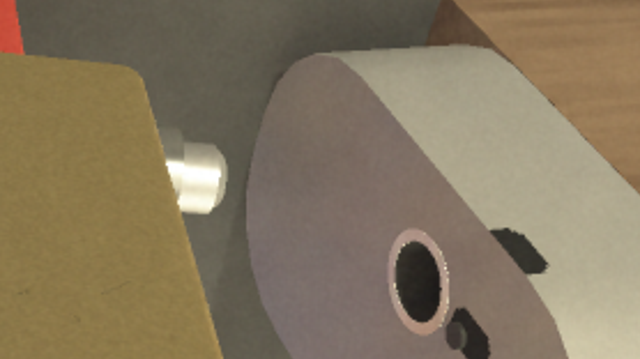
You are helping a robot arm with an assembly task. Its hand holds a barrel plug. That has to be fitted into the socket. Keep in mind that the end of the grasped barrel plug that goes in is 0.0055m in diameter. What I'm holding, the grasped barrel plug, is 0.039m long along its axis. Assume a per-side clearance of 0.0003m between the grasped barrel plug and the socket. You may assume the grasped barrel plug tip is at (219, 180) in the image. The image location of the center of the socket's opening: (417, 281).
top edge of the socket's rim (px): (413, 240)
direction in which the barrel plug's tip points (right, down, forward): [0.99, 0.10, 0.11]
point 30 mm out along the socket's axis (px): (38, 321)
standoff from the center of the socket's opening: 11.0 mm
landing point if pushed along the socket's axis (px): (343, 169)
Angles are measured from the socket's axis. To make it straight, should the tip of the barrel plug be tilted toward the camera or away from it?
The tip should be tilted 9° away from the camera.
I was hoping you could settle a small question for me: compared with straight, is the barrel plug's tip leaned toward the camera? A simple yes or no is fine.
Yes
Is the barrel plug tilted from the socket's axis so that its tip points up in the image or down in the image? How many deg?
10 degrees down
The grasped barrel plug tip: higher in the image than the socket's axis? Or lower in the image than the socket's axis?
higher
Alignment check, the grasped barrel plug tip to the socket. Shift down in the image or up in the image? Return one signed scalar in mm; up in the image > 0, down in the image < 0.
-9.1
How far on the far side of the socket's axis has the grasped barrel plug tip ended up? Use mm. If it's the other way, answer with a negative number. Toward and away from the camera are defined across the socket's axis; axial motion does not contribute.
+8.8
